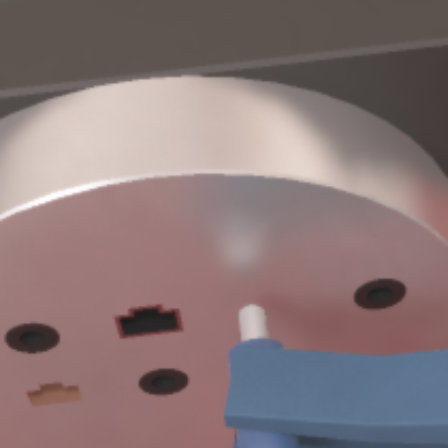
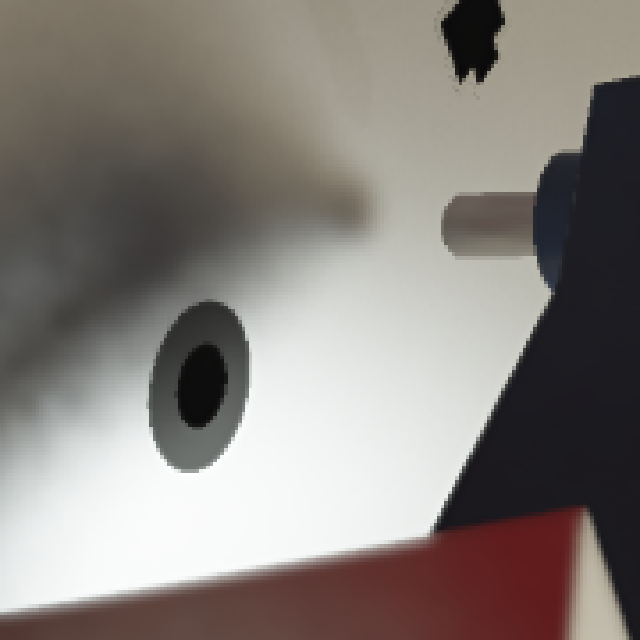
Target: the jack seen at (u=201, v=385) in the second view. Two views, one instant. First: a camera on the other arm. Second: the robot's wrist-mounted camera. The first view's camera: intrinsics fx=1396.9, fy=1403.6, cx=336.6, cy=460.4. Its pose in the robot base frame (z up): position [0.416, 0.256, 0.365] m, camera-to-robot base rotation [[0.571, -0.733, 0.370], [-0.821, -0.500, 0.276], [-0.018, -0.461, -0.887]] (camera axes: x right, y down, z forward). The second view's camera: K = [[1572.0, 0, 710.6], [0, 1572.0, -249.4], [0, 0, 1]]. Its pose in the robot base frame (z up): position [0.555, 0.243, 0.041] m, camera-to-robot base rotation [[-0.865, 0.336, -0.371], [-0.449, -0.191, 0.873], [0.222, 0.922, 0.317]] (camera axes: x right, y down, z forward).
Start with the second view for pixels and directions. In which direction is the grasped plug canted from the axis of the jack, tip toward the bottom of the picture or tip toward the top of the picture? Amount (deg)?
0°
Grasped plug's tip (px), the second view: (451, 225)

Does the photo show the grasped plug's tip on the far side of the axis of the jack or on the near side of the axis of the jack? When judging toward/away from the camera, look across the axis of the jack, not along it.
Far side

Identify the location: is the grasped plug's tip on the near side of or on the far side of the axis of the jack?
Far side
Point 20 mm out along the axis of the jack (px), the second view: (445, 389)
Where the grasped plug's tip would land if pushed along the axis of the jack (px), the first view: (248, 289)
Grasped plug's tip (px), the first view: (251, 309)
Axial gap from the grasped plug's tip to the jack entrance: 5 mm
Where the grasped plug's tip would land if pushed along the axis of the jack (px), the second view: (401, 226)
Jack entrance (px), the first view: (380, 294)
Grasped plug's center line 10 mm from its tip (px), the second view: (553, 223)

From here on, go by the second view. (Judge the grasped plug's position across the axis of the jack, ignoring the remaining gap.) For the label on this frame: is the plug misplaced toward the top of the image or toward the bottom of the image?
Top

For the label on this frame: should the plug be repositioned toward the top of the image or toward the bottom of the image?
Bottom
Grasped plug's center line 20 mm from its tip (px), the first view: (261, 391)
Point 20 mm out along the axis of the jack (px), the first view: (394, 372)

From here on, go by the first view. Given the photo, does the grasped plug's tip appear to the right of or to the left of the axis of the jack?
Left

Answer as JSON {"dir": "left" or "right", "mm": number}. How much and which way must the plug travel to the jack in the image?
{"dir": "right", "mm": 28}
